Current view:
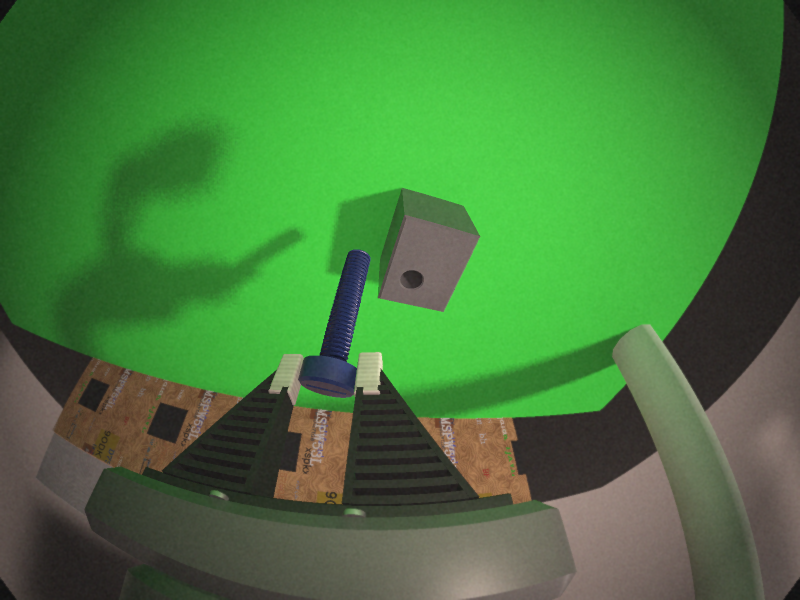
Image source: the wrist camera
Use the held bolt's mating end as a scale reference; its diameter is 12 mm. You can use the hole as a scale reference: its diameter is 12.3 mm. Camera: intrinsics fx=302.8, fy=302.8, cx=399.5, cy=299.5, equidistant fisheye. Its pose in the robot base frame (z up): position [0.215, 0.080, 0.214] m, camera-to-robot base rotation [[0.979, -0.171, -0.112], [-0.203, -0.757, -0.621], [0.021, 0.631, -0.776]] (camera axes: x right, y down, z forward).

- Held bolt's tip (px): x=359, y=256
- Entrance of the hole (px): x=411, y=280
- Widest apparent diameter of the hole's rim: 23 px
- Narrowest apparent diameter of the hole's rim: 18 px
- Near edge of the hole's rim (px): x=412, y=271
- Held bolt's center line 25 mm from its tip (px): x=347, y=299
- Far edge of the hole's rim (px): x=410, y=289
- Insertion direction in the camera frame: [-0.02, -0.63, 0.78]
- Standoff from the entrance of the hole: 8 mm
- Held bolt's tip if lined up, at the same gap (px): x=412, y=289
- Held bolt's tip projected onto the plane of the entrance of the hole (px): x=360, y=248
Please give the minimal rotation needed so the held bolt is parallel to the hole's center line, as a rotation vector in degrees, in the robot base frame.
[-16, 12, 0]
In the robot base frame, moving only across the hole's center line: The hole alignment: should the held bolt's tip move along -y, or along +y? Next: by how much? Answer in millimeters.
25 mm -y
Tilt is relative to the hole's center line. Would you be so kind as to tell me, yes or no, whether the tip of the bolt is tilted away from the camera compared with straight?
No
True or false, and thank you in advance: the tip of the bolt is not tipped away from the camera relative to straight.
True
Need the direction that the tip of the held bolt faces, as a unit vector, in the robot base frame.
[0.20, 0.27, -0.94]
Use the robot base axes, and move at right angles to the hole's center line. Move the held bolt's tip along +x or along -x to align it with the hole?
+x
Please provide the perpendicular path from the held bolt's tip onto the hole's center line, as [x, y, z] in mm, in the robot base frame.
[21.7, -25.2, 0.0]
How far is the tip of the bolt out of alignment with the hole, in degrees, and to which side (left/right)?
7 degrees, right
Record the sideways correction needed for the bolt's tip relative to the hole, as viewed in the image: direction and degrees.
Left, 7°
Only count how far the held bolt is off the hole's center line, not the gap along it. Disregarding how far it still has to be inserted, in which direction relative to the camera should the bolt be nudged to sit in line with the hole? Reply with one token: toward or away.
away
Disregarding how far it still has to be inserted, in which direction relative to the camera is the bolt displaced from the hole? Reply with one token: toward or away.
toward
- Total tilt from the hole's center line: 19°
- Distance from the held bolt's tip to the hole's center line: 33 mm
